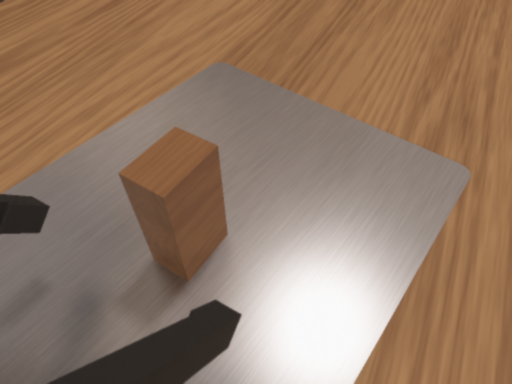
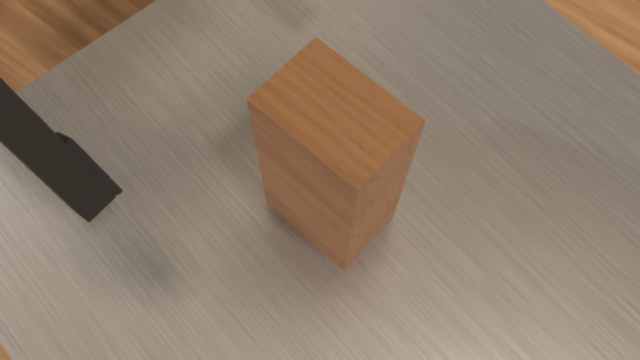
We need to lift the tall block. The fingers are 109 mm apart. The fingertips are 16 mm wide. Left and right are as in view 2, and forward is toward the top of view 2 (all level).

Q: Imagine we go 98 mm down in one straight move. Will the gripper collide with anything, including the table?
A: Yes
